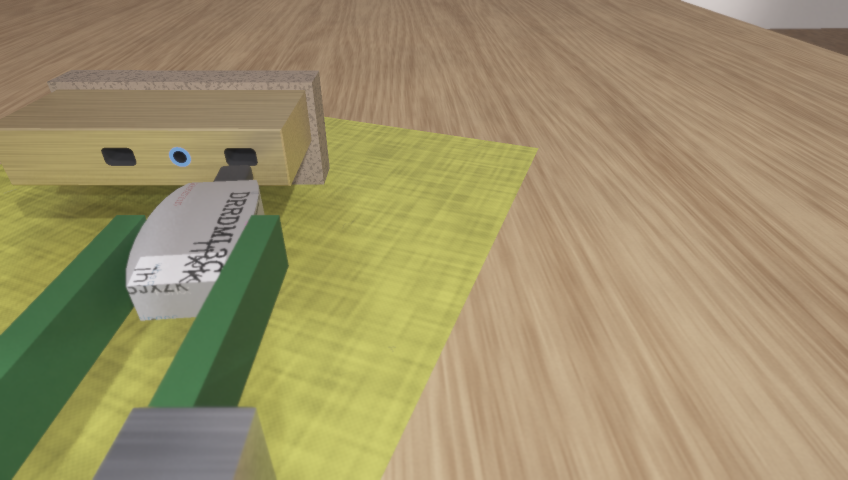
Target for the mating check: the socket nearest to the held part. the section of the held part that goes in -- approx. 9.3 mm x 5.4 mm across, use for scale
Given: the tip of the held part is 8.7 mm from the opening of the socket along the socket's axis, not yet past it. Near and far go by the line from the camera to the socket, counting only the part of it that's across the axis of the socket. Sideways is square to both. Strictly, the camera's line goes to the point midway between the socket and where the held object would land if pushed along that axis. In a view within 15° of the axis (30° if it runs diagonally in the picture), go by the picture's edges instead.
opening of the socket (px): (240, 157)
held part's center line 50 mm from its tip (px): (191, 272)
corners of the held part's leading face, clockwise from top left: (220, 166), (250, 164), (253, 180), (224, 181)
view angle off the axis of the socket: 31°
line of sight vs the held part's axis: 29°
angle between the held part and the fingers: 6°
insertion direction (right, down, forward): [0.00, -0.57, 0.82]
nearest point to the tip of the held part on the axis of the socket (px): (232, 169)
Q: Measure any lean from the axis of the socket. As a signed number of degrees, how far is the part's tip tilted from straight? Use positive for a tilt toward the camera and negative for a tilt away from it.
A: -4°
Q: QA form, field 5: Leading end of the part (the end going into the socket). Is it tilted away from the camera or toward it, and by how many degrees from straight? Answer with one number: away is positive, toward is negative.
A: 4°
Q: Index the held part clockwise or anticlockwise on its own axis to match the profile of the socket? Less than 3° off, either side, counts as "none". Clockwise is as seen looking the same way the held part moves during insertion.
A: none
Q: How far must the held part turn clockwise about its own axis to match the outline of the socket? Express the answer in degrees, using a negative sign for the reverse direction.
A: 0
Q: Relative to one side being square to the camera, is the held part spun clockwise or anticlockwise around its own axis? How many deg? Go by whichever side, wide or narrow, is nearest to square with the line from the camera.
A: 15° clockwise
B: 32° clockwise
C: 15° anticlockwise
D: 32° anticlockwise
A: D
